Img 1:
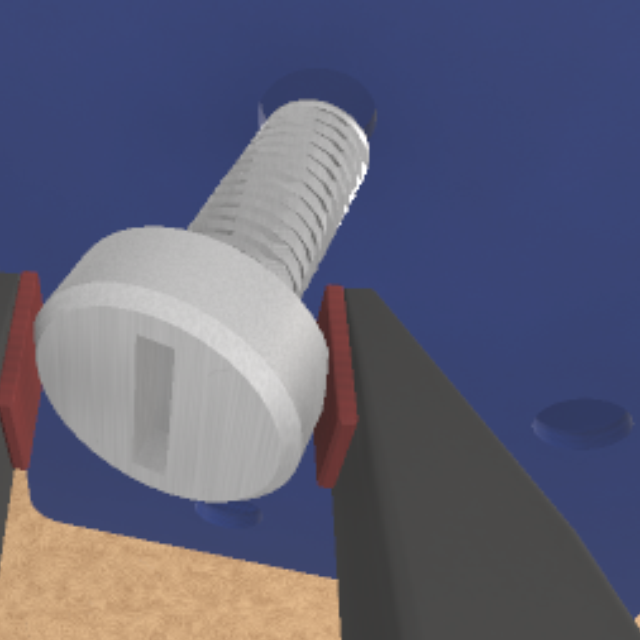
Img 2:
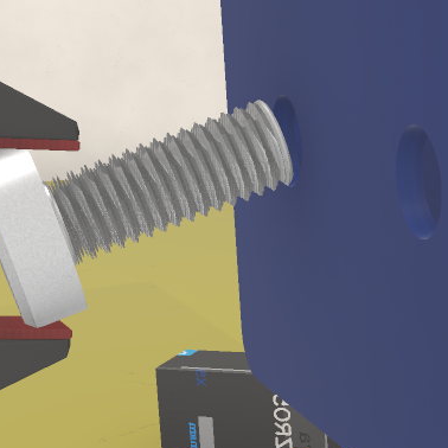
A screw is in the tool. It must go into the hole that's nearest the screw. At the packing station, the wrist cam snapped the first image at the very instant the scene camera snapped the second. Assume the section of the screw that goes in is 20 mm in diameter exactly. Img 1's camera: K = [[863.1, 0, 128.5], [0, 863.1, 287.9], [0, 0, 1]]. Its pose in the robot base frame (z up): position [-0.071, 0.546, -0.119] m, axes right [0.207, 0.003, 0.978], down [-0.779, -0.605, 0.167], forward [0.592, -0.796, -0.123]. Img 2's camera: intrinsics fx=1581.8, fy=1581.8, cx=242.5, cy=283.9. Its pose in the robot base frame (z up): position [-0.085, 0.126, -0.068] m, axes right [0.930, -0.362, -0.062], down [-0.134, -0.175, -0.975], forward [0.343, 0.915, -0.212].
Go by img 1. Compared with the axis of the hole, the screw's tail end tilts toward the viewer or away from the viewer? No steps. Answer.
toward
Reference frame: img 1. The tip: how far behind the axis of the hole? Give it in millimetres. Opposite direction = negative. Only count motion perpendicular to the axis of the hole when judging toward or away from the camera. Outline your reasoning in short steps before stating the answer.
Img 1: tip at [315, 148], hole at [316, 118]
Img 2: tip at [276, 140], hole at [286, 140]
Let g be the gap along the axis, d the offset away from img 1's camera, and s the offset to the right in img 1
s ≈ 0.4 mm
In img 1 it looks 5.1 mm out along the axis: 0.59 g + 0.81 d = 5.1
In img 2 it looks 2.1 mm out along the axis: 0.95 g - 0.31 d - 0.01 s = 2.1
Solving: g = 3.4 mm, d = 3.8 mm
Answer: +3.8
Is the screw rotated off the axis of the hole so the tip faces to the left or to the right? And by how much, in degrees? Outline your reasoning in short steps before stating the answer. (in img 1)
Tip at [315, 148]
50 mm back along its center line: [198, 336]
If it were straight, that would be at [290, 378]
The difference has a component of 95.6 px to the left
At about 7.4 px/mm, that's 95.6 / 7.4 = 12.9 mm
Its tail end leans asin(12.9 / 50) = 15° that way, so its tip points to the right
Answer: 15° right
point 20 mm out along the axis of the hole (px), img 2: [198, 149]
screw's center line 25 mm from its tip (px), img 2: [168, 181]
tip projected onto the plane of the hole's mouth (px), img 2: [291, 139]
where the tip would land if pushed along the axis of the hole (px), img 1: [316, 135]
